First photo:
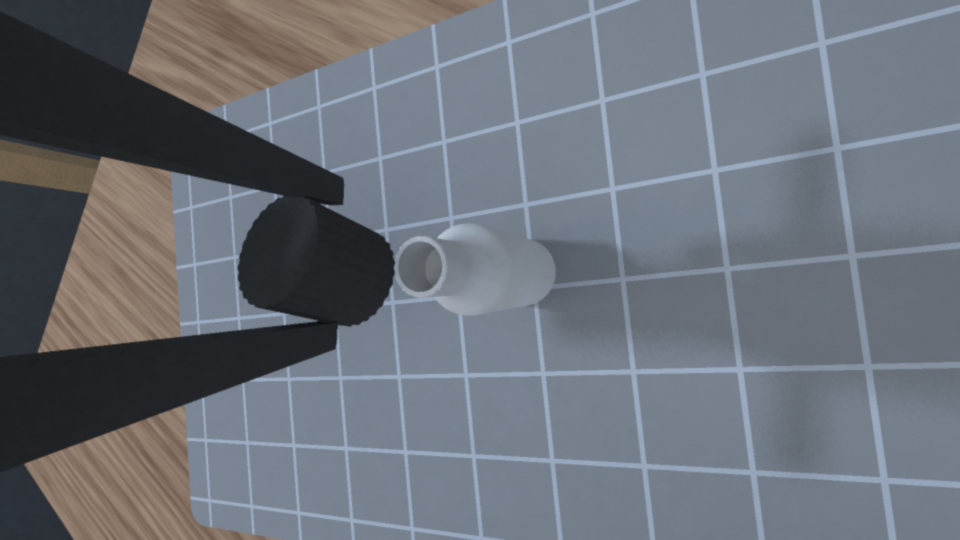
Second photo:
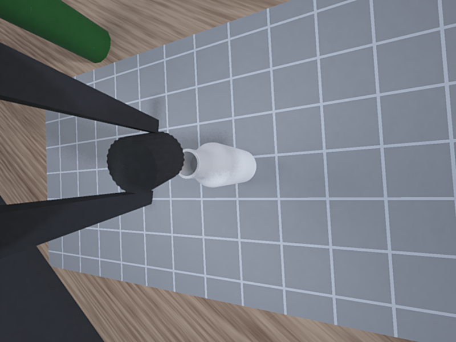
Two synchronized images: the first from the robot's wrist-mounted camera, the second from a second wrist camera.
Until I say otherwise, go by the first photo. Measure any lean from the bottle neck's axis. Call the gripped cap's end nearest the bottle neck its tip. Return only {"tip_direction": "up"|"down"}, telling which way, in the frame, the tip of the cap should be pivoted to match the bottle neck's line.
{"tip_direction": "up"}

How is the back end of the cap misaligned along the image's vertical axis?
Tilted up

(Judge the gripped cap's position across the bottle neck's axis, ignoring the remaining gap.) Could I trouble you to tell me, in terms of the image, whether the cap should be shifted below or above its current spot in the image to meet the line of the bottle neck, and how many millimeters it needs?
Above, 3.7 mm

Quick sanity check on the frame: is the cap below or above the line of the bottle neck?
Below

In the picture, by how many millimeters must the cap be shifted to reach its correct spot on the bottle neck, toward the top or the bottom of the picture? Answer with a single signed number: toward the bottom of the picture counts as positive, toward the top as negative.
-3.7 mm

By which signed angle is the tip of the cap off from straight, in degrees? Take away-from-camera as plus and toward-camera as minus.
-7°

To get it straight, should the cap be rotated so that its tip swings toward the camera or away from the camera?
Away from the camera

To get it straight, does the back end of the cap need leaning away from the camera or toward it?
Toward the camera

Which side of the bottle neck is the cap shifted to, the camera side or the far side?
The far side, 2.5 mm.

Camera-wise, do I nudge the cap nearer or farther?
nearer

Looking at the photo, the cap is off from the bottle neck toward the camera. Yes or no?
No
